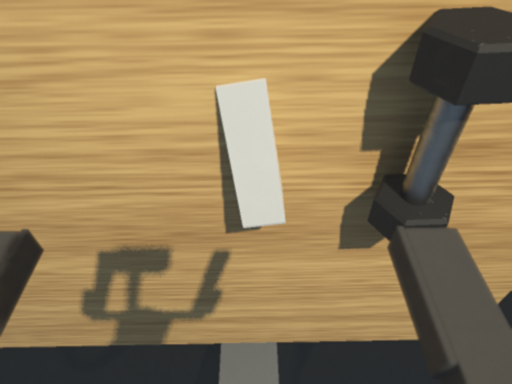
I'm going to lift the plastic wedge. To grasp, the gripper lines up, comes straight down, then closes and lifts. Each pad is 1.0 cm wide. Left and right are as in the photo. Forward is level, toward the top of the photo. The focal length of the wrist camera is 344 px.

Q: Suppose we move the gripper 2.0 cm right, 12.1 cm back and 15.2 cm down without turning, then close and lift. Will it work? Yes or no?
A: Yes

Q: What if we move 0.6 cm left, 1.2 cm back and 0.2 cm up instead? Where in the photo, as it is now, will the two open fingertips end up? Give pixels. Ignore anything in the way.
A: (30, 271) and (360, 268)

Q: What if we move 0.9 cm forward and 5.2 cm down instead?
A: (88, 106) and (356, 105)
